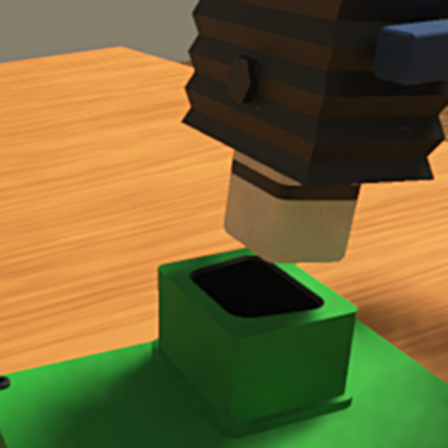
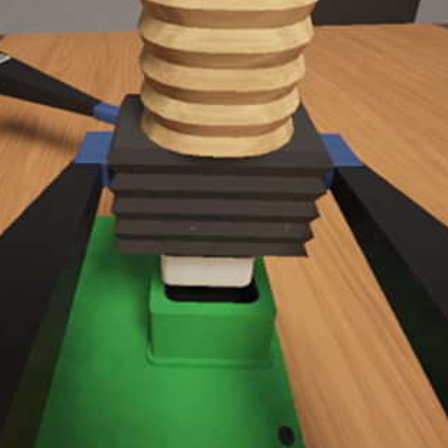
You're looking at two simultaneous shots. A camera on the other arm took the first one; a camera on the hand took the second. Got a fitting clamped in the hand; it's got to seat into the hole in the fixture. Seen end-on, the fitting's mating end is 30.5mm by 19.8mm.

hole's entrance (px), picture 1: (251, 286)
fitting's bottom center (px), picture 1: (278, 243)
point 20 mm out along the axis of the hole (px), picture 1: (256, 211)
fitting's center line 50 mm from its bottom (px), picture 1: (317, 21)
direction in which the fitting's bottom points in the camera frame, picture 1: [-0.05, 0.87, 0.50]
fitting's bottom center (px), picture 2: (204, 262)
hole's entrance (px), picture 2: (210, 276)
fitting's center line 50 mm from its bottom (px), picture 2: (213, 151)
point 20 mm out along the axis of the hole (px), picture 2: (212, 236)
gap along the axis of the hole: 12 mm
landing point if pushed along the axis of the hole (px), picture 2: (203, 286)
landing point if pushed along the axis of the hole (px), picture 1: (274, 287)
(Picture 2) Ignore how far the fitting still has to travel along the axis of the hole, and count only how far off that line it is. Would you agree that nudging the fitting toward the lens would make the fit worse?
Yes
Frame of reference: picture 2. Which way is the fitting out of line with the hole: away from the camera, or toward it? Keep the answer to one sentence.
It is out of line toward the camera.
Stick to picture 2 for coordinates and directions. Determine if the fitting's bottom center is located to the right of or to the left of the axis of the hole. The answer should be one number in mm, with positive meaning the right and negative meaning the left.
-2
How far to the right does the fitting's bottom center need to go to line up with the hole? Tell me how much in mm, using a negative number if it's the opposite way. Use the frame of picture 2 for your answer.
+2
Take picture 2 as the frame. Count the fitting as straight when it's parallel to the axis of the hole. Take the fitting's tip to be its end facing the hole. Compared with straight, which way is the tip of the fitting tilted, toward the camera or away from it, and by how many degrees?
Away from the camera, 6°
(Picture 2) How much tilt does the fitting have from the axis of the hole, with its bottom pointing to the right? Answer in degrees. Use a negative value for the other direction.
-1
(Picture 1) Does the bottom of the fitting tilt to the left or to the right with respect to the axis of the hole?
left
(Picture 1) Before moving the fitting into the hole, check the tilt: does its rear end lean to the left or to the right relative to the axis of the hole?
right
